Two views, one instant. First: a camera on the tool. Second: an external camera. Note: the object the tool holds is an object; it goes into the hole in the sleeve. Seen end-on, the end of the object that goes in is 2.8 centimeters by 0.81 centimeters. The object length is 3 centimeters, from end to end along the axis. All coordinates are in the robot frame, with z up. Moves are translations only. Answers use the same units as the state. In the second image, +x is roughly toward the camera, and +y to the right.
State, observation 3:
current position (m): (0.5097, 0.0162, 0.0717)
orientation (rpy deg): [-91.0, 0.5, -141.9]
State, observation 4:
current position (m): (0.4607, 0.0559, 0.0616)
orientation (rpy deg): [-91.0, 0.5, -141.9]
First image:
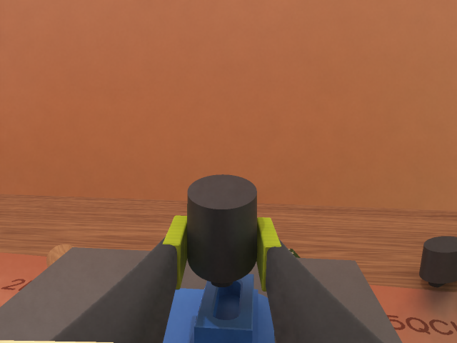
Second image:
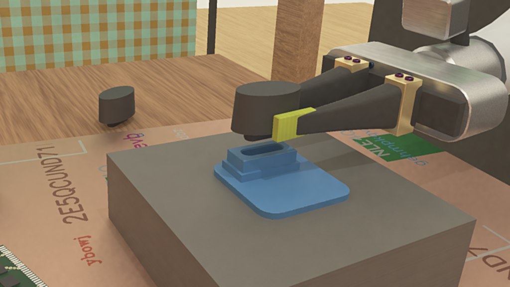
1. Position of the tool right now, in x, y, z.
(0.4607, 0.0559, 0.0616)
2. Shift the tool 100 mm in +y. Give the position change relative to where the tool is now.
(0.0000, 0.1000, 0.0000)
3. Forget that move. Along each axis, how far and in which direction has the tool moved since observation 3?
(-0.0490, 0.0397, -0.0101)
